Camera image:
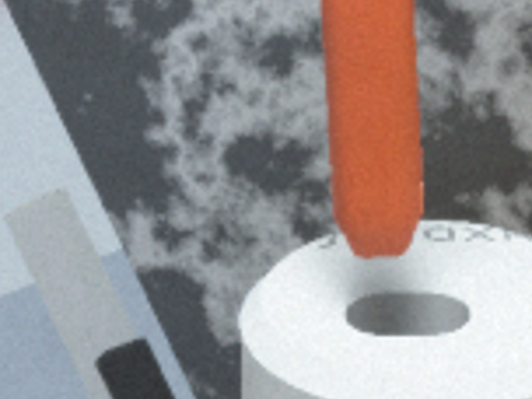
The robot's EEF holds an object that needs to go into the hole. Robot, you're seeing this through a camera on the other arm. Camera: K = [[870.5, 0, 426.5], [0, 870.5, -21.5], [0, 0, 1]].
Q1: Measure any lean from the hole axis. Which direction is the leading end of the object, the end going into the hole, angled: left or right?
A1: right
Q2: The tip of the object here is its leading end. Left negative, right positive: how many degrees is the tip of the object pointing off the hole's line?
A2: 3°
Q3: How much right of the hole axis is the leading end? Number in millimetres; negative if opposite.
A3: -3
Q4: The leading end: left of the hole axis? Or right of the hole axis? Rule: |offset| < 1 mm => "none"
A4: Left
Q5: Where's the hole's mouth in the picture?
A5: (407, 313)
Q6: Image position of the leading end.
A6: (380, 251)
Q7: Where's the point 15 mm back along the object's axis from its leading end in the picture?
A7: (372, 105)
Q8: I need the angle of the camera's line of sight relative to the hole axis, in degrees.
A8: 63°
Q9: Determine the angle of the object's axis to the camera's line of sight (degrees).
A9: 67°
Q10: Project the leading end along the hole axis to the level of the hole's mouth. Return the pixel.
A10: (380, 311)
